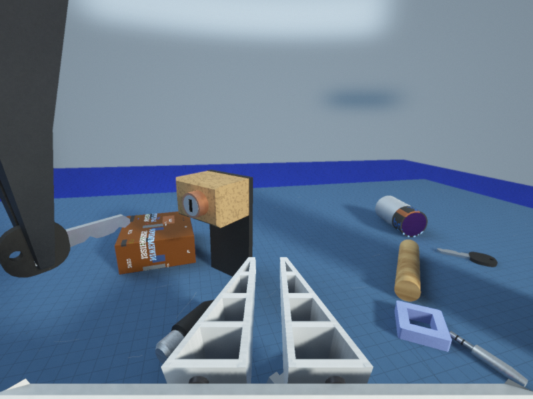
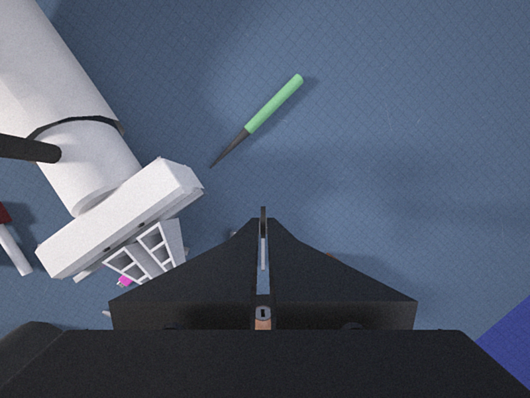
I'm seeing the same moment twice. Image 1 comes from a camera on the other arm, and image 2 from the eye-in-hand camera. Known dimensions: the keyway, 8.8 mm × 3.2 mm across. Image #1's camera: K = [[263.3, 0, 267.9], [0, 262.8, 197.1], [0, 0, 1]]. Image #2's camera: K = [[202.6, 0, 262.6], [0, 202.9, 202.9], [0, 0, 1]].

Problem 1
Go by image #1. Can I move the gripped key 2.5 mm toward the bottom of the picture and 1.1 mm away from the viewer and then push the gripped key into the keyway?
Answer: No. Turn the gripped key 2 deg anticlockwise, as seen from its tail end. Then make that move, and slide it straight in.
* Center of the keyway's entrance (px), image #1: (190, 205)
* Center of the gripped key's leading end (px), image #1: (128, 220)
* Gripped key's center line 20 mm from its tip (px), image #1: (86, 233)
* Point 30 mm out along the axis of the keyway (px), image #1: (147, 219)
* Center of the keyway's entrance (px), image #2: (262, 313)
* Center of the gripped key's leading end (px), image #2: (262, 270)
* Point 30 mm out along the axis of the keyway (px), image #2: (262, 280)
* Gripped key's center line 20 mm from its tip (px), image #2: (263, 245)
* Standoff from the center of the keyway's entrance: 40.6 mm
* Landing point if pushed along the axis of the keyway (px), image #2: (262, 315)
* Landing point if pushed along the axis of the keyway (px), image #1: (190, 201)

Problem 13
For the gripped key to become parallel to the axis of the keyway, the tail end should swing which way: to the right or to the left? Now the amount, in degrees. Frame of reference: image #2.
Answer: 0 deg
